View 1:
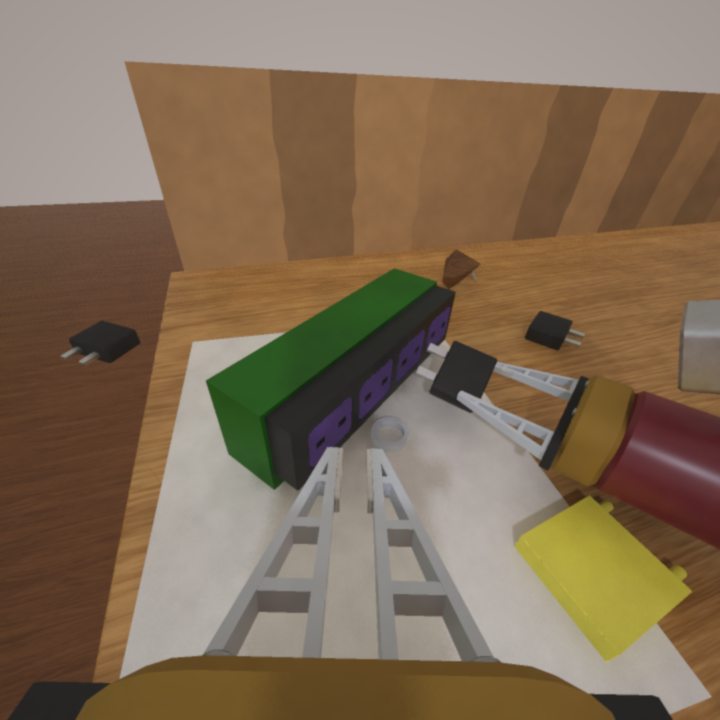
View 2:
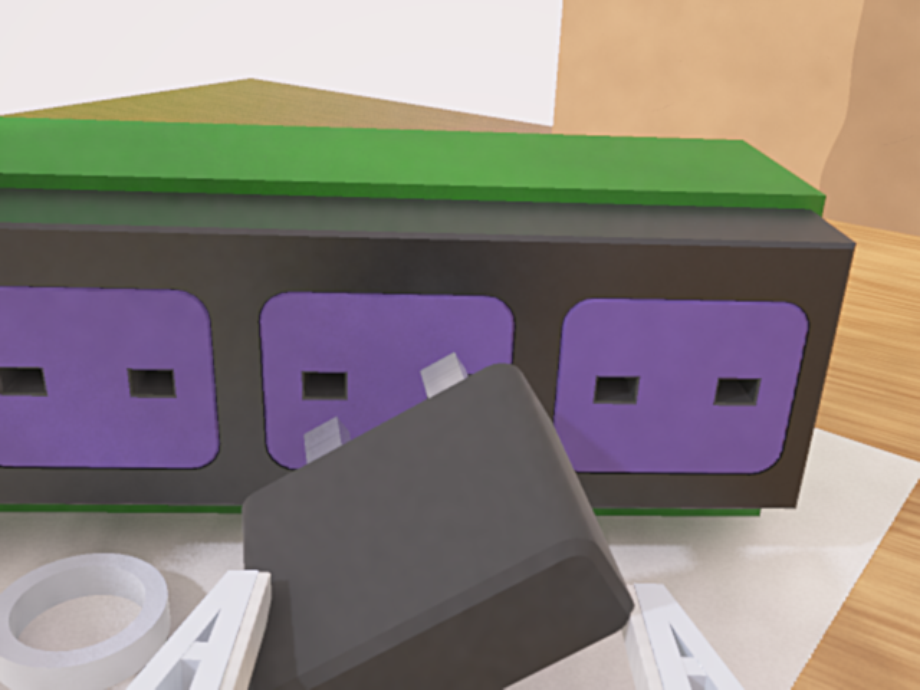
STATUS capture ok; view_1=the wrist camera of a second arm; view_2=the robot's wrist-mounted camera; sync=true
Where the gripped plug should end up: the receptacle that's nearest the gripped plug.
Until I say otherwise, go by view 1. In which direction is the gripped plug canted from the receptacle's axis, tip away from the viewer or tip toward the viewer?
Toward

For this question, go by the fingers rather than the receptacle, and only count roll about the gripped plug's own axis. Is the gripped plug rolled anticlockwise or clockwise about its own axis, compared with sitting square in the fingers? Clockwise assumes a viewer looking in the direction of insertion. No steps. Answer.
Anticlockwise

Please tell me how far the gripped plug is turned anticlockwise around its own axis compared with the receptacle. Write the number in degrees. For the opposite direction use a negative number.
31

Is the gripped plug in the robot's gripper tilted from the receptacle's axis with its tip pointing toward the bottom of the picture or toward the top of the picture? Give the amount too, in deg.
1 deg up

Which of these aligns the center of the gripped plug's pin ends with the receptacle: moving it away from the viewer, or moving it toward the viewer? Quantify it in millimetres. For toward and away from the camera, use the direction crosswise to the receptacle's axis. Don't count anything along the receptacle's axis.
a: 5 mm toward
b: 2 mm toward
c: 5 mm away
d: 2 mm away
d

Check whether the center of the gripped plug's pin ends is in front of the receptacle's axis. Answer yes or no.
Yes

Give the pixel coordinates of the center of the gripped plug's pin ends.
(422, 358)

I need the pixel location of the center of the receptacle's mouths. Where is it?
(410, 355)

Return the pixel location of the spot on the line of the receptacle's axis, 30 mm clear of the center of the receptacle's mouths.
(443, 370)

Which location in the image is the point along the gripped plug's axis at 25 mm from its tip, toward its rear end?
(451, 371)

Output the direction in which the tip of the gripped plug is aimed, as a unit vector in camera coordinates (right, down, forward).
[-0.88, -0.42, 0.22]

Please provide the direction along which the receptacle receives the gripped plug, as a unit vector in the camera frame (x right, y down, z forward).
[-0.81, -0.38, 0.44]

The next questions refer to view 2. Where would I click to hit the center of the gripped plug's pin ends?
(383, 399)

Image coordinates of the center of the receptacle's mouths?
(387, 386)

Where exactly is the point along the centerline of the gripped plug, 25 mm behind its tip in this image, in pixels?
(408, 505)

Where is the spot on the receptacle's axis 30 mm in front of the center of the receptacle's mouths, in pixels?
(382, 480)

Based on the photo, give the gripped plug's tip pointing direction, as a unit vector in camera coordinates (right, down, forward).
[-0.21, -0.56, 0.81]

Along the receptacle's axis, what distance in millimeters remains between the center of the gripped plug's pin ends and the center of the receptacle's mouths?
11 mm

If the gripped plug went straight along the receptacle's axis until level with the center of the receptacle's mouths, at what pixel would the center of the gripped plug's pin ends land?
(385, 370)

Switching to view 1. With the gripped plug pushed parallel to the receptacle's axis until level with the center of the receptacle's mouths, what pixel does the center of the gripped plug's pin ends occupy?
(411, 353)
